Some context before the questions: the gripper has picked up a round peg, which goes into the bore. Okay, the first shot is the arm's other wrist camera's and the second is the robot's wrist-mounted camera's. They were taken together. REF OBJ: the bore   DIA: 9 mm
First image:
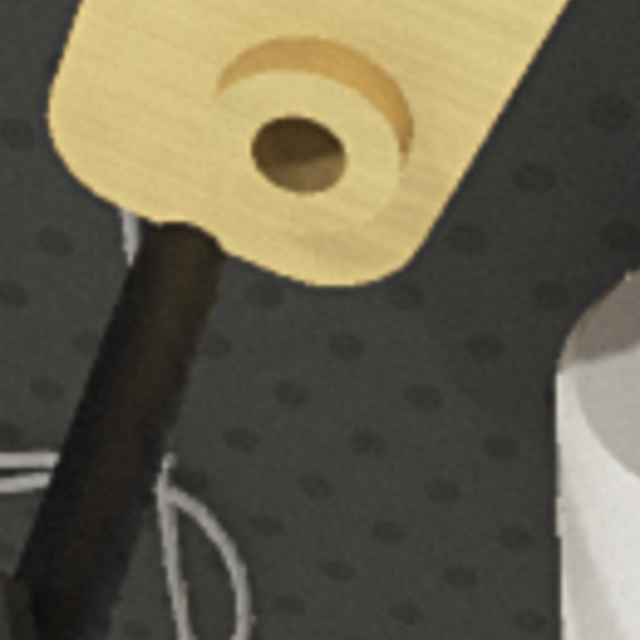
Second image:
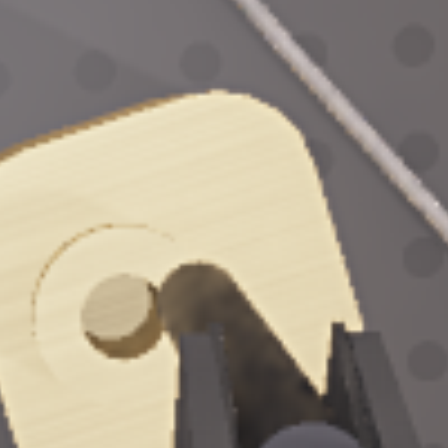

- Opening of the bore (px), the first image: [298, 155]
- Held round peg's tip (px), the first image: [181, 258]
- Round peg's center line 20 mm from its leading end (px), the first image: [128, 409]
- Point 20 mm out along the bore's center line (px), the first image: [245, 302]
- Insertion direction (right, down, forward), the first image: [0.31, -0.74, 0.59]
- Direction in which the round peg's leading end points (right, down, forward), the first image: [0.27, -0.70, 0.66]
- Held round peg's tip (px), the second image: [198, 302]
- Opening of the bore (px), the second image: [124, 317]
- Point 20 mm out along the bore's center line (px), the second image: [139, 335]
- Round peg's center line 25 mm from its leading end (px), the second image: [229, 353]
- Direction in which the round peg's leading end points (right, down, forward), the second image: [0.03, -0.22, 0.97]
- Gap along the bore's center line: 17.0 mm
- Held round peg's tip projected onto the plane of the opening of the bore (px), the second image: [181, 288]
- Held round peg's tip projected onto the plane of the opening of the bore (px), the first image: [230, 135]

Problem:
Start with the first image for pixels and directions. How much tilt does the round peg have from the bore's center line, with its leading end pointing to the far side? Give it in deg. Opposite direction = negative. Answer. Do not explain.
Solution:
5.0

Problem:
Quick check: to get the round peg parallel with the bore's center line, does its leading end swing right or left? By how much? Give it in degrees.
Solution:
1.6° right

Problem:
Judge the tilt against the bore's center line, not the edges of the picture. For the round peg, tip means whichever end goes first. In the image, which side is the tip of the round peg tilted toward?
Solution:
Left

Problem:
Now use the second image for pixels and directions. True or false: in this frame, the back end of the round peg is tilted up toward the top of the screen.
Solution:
False
